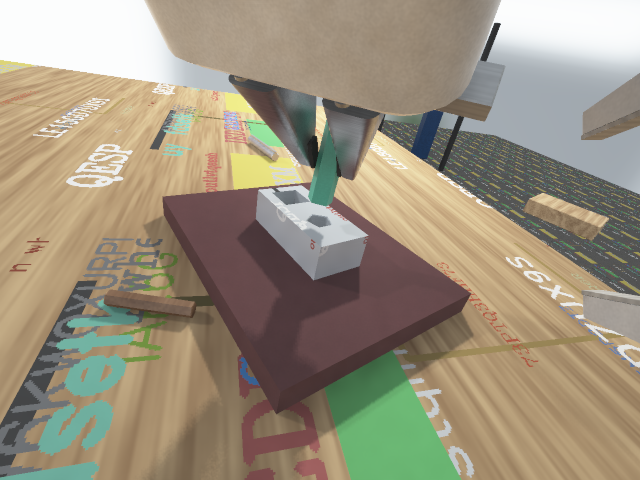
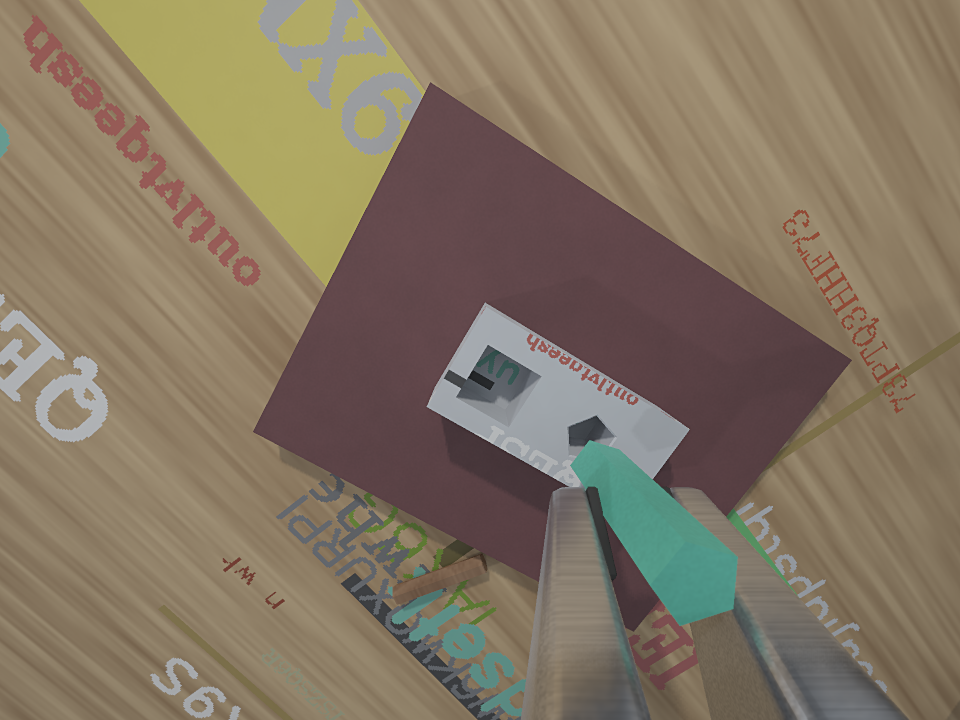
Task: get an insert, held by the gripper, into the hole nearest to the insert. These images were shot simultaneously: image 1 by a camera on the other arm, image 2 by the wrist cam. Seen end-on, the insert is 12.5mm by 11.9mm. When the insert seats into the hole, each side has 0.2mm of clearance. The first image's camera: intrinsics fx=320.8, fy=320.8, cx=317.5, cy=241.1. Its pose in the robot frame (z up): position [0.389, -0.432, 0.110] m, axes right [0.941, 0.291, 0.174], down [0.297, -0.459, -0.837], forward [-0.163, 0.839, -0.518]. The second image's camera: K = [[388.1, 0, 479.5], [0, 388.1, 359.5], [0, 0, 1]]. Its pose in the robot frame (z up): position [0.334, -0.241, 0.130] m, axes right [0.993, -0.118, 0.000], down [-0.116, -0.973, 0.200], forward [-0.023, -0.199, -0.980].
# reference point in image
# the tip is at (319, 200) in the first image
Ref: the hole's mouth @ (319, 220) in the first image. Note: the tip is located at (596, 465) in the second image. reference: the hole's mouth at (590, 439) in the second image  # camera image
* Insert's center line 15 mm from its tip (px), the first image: (327, 172)
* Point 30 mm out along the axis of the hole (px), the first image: (330, 165)
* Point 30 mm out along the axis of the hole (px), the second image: (633, 502)
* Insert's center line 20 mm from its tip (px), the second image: (632, 506)
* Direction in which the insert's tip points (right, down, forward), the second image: [-0.03, -0.12, 0.99]
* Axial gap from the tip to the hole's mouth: 11.4 mm
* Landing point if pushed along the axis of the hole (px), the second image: (584, 445)
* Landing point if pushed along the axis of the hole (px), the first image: (315, 220)
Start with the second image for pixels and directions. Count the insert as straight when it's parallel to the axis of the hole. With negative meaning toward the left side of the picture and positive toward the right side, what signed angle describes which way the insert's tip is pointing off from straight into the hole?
-1.9°
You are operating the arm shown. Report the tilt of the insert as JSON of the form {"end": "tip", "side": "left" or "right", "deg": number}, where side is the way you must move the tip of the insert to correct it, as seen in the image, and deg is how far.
{"end": "tip", "side": "right", "deg": 1.9}
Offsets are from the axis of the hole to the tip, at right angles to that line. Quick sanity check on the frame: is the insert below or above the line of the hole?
Below
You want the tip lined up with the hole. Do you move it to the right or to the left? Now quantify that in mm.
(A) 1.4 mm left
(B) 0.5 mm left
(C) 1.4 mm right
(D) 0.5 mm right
C
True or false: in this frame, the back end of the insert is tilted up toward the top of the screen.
True
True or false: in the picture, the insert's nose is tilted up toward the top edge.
False
